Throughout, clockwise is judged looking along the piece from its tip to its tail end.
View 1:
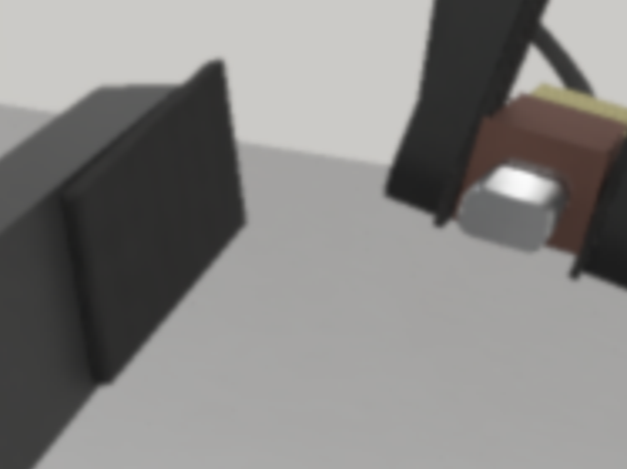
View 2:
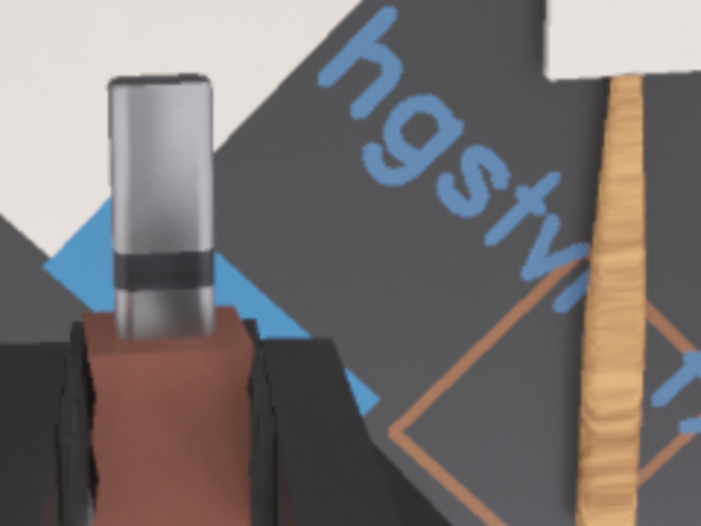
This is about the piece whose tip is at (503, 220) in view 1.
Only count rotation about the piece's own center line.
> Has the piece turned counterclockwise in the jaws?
yes
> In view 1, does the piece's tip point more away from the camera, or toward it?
toward
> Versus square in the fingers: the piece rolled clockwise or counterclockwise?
counterclockwise
